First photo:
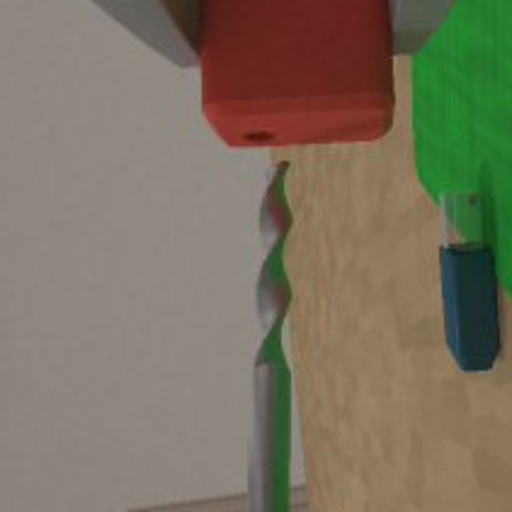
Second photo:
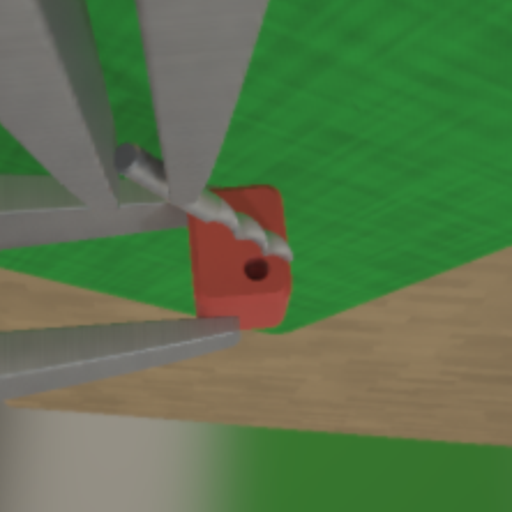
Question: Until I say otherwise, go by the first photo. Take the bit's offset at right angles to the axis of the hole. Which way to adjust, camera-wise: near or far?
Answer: Near.
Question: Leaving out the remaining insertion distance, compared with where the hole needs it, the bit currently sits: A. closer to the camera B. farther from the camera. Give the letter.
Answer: B
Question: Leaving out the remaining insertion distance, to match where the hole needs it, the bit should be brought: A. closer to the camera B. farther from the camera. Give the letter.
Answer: A
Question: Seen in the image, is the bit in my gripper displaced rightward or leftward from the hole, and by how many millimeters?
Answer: Rightward, 2.6 mm
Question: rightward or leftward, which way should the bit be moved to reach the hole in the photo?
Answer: leftward
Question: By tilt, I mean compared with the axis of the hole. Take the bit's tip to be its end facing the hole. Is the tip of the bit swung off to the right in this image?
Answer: Yes.
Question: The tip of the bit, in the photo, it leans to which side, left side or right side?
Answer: right
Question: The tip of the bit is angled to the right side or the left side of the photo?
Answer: It is angled to the right side.
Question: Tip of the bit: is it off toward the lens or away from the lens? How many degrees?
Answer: Away from the lens, 27°
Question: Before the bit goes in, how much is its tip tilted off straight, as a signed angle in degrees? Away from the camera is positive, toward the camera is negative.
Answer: +27°
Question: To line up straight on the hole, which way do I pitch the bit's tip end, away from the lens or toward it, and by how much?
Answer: Toward the lens, 27°
